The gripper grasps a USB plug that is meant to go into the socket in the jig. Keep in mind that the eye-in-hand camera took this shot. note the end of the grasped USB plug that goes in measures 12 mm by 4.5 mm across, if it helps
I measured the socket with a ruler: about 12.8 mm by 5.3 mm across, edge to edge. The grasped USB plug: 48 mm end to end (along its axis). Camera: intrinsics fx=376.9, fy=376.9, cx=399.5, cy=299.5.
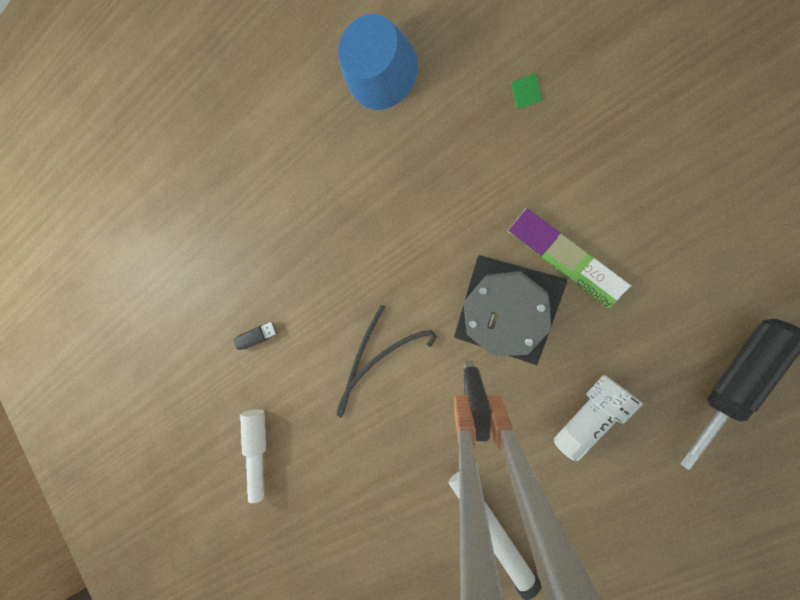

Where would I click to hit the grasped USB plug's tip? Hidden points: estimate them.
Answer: (468, 370)

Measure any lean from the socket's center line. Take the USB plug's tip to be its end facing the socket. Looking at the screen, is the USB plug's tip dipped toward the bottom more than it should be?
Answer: No

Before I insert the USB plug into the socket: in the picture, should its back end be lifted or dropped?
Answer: Lifted

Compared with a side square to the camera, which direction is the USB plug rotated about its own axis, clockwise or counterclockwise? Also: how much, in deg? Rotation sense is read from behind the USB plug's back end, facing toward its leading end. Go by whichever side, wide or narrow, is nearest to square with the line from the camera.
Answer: Clockwise, 12 degrees

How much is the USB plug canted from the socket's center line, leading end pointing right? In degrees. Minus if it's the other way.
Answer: -14

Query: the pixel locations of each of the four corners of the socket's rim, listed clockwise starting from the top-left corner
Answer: (491, 311), (498, 313), (493, 330), (486, 327)

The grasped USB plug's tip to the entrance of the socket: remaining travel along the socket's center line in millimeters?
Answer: Unclear when looking along the axis: about 63 to 93 mm. A side view would help.

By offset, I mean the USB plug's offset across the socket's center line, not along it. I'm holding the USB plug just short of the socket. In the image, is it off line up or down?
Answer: down

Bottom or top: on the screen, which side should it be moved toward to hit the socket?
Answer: top

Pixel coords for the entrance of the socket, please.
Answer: (492, 320)

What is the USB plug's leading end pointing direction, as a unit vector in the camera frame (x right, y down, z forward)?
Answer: [0.06, -0.27, 0.96]

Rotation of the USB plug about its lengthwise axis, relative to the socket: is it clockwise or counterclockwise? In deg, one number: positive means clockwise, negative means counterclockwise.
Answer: -17

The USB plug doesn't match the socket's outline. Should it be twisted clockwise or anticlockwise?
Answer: clockwise

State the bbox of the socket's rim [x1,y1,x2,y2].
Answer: [486, 311, 498, 330]
